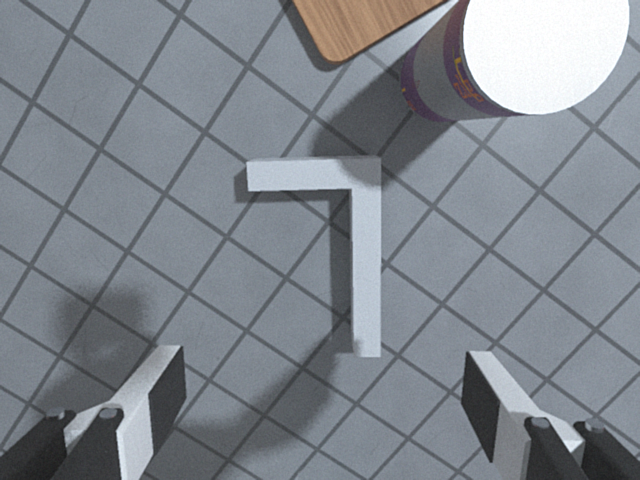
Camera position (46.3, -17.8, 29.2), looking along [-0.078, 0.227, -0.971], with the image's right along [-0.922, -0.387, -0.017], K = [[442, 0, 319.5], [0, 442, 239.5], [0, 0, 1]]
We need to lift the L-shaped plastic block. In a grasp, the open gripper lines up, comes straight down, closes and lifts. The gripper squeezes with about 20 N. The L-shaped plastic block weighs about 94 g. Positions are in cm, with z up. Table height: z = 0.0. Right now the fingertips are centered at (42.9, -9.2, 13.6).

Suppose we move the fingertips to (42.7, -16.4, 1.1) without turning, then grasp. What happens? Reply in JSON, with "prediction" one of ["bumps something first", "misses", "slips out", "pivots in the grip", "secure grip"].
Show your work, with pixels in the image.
Open fingertips: (285, 174) and (459, 176)
Their height above the table: 1.1 cm
Way in: a finger hits the L-shaped plastic block at (281, 160).
Answer: {"prediction": "bumps something first"}

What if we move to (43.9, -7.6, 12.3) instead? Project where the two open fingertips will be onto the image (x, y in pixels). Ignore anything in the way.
(160, 377) and (415, 382)

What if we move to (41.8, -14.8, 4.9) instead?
(284, 212) and (480, 215)

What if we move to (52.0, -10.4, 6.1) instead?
(73, 218) and (276, 222)

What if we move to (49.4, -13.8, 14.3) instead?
(41, 203) and (359, 208)
